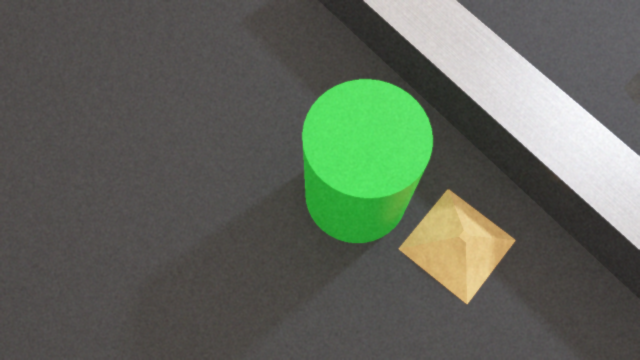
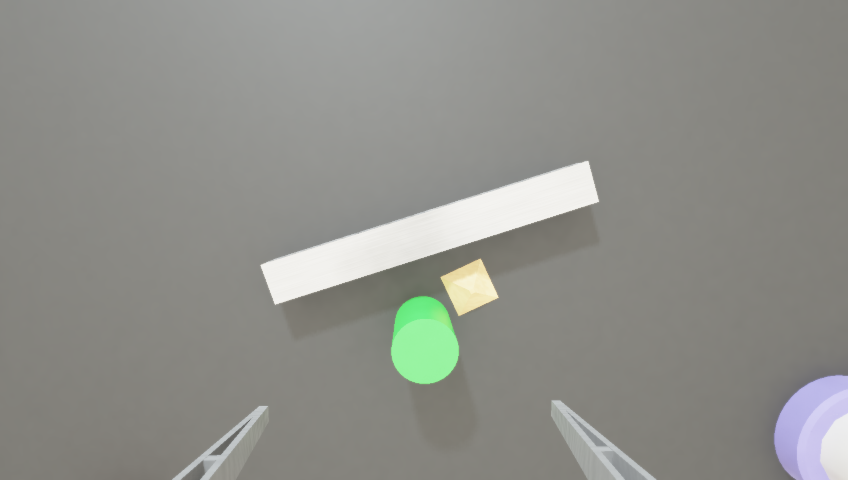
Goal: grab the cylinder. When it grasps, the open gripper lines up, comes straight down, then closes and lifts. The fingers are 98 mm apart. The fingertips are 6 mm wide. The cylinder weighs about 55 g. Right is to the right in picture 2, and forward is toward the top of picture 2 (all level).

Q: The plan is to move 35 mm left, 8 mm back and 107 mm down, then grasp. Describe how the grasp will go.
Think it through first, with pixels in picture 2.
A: Open fingertips: (275, 332) and (434, 330)
Their height above the table: 32 mm
Way in: a finger hits the cylinder at (436, 337).
Answer: A finger hits the cylinder on the way in.
